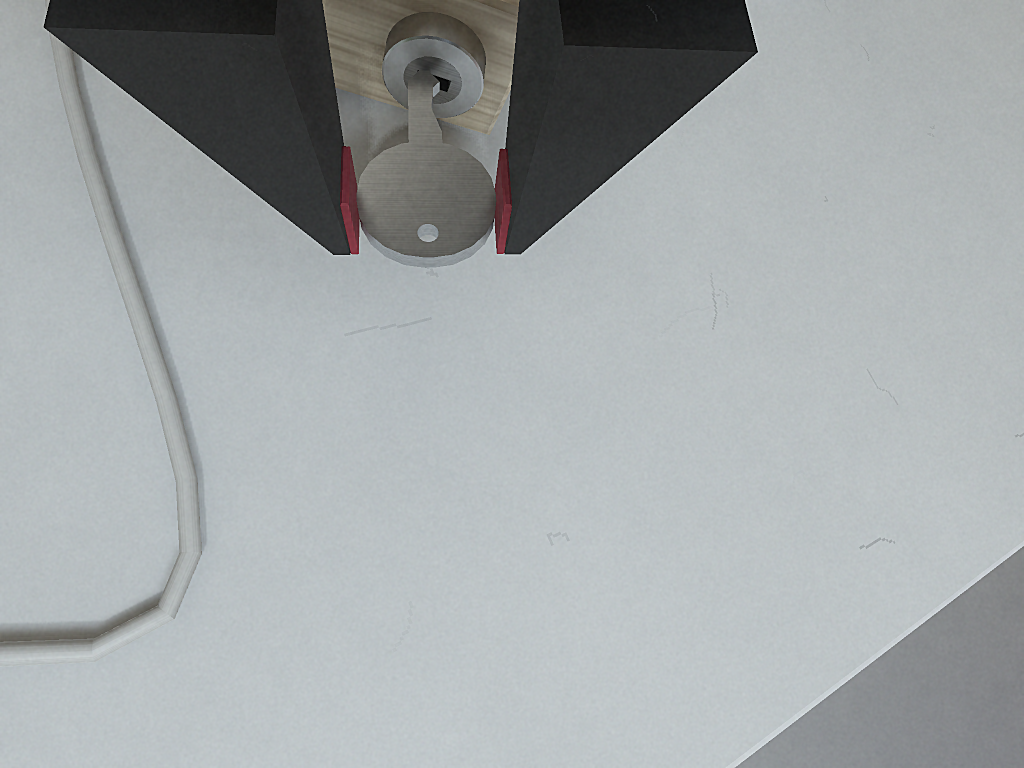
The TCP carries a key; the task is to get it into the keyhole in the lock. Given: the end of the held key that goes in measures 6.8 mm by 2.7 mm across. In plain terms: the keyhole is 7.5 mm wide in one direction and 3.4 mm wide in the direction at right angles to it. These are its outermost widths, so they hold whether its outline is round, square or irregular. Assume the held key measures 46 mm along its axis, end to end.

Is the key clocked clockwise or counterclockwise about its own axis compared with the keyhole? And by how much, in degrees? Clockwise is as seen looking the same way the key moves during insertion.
Counterclockwise, 14.3°

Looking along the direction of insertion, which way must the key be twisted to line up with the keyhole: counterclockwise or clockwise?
clockwise

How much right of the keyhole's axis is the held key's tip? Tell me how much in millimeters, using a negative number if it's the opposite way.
-2

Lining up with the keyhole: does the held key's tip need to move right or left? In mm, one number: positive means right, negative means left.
2

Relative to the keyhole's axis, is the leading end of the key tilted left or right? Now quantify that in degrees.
Left, 7.4°

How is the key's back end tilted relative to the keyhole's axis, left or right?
Right

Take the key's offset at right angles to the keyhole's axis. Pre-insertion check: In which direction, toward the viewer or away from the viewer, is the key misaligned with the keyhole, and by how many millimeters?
Toward the viewer, 2 mm

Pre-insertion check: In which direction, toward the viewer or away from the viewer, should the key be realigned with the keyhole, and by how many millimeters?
Away from the viewer, 2 mm

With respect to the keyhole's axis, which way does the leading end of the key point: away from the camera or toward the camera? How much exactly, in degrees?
Toward, 0.9°

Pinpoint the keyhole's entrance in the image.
[432, 81]

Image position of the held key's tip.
[423, 75]

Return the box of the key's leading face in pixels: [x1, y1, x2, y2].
[419, 70, 428, 80]

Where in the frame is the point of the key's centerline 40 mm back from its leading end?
[428, 235]

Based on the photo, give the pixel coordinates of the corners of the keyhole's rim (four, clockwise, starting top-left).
[417, 69], [451, 80], [447, 92], [414, 81]

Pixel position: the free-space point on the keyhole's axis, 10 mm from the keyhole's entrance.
[428, 116]

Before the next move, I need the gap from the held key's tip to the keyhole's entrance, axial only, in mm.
1 mm

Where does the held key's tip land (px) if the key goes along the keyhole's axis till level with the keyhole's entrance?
[424, 70]

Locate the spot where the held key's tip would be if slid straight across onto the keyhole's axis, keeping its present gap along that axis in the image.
[432, 85]
